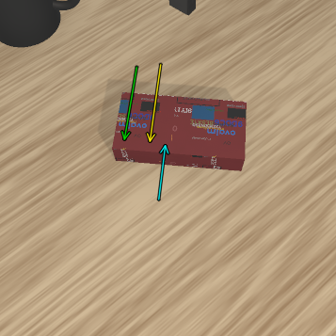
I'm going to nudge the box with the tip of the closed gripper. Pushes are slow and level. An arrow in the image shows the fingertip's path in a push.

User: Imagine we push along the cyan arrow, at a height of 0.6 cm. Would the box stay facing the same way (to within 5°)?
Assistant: No
